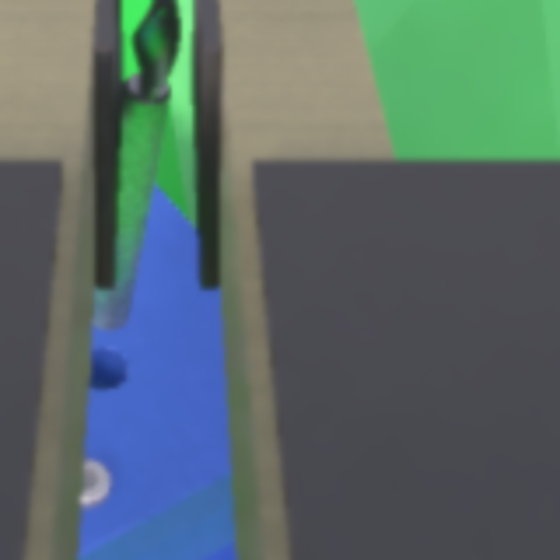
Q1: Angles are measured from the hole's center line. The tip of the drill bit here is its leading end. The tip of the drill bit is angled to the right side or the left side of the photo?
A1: It is angled to the left side.
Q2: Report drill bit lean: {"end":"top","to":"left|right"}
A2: {"end":"top","to":"right"}
